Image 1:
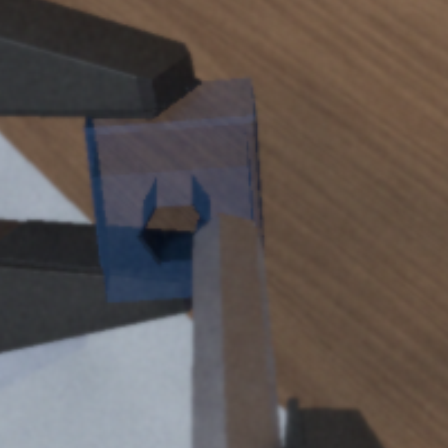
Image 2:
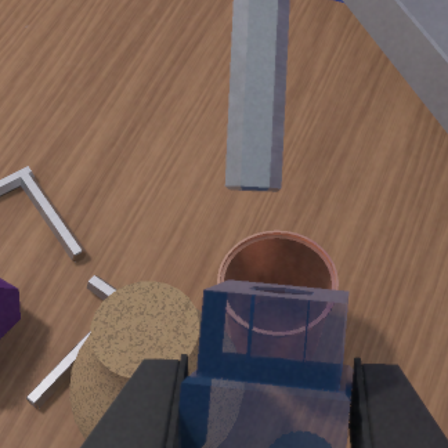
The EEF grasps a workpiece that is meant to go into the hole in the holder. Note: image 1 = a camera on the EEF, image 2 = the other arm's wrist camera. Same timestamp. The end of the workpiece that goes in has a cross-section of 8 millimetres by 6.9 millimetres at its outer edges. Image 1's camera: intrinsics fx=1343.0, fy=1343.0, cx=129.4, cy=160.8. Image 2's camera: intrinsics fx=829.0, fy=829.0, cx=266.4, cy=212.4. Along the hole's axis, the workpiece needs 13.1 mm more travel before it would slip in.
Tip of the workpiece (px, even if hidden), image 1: (228, 242)
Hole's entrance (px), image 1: (176, 235)
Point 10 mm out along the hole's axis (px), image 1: (176, 277)
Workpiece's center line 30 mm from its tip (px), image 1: (235, 391)
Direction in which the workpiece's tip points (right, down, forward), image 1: [0.05, -0.39, 0.92]
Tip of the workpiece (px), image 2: (253, 190)
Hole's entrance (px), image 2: (281, 290)
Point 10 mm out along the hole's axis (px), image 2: (288, 215)
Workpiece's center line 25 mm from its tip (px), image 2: (261, 13)
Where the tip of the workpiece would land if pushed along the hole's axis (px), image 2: (245, 283)
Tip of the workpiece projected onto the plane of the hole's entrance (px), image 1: (224, 189)
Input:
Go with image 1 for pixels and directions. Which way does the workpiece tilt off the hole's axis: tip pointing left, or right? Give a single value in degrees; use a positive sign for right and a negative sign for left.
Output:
1
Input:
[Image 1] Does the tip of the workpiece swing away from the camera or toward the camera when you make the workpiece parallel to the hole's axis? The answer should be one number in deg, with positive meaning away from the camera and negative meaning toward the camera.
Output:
-2
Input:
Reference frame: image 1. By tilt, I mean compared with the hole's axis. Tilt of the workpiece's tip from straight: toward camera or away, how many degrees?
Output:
Away, 2°
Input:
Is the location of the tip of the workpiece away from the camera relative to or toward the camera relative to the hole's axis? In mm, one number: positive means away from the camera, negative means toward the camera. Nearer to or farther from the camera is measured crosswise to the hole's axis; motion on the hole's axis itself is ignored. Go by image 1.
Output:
-6.1
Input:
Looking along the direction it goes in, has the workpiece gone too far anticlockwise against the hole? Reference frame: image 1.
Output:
No
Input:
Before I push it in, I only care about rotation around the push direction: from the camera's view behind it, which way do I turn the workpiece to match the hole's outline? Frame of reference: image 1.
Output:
Counterclockwise
